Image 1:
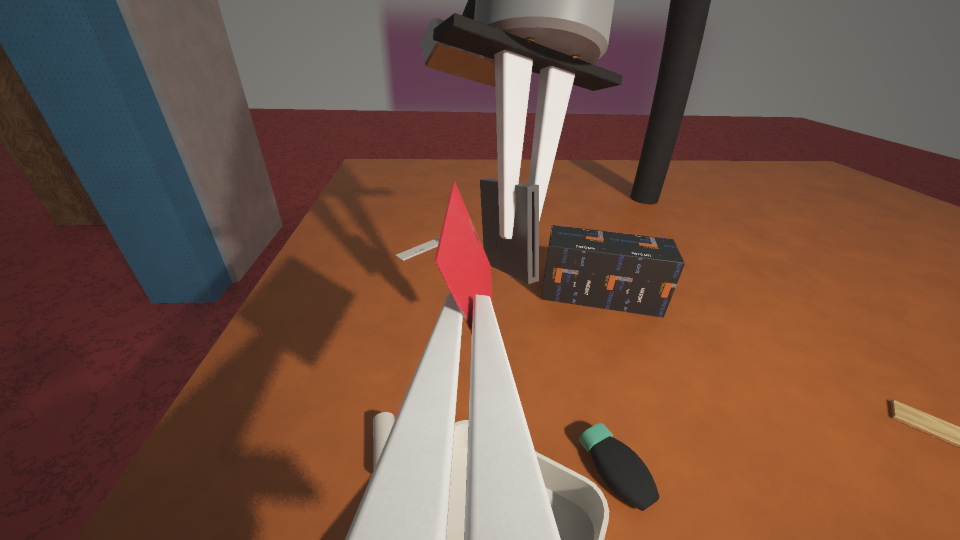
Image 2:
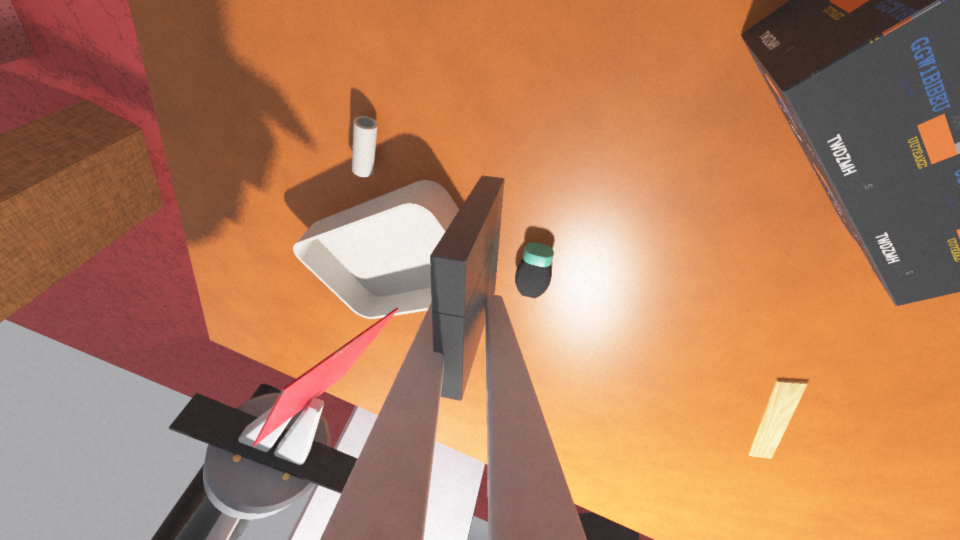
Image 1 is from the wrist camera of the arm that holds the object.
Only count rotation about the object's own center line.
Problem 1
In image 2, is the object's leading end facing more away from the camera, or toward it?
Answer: toward
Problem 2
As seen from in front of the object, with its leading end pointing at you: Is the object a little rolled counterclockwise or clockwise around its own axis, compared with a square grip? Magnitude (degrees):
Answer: clockwise, 25°
